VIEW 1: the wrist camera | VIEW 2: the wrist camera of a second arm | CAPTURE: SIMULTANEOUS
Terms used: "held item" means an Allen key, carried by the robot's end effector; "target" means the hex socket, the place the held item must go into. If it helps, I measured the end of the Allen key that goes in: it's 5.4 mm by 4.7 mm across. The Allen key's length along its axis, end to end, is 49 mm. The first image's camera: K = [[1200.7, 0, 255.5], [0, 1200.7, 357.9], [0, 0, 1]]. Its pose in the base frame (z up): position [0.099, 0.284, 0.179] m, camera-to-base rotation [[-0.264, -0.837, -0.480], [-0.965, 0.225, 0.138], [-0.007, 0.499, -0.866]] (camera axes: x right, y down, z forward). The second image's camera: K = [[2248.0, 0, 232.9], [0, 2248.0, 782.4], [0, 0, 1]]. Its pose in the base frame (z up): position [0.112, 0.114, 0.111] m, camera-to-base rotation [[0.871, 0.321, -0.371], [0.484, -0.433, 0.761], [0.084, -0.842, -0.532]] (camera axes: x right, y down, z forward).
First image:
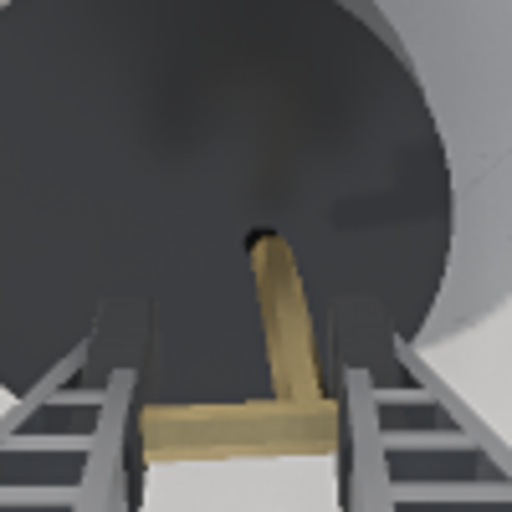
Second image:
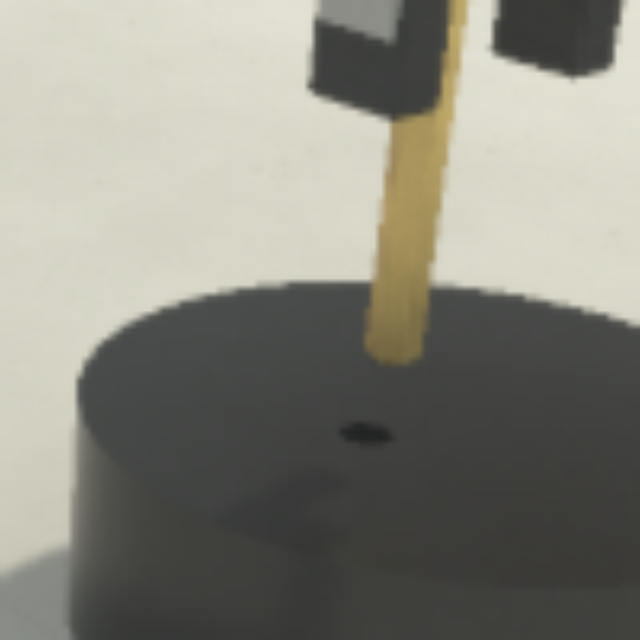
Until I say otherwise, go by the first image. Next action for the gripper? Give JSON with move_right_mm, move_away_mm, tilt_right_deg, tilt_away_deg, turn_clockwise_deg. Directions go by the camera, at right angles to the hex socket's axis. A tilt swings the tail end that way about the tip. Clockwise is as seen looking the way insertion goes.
{"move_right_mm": -1.3, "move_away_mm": 3.0, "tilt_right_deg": -4, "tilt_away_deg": 3, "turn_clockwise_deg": 3}
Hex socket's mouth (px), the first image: (262, 243)
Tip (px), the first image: (272, 252)
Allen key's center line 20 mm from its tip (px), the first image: (285, 315)
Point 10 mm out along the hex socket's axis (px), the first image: (262, 274)
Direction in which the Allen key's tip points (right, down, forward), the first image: [-0.07, -0.45, 0.89]
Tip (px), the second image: (392, 354)
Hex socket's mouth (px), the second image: (365, 433)
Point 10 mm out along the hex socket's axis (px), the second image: (377, 337)
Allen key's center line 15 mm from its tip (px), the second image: (411, 204)
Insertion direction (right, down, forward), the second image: [-0.08, 0.84, 0.53]
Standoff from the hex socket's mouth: 9.6 mm
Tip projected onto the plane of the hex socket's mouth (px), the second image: (380, 447)
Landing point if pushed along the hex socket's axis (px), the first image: (271, 223)
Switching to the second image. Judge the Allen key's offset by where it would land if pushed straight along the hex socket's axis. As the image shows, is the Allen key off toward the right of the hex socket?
Yes
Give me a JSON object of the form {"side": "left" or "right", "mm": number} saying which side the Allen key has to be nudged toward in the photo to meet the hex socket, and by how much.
{"side": "left", "mm": 1.6}
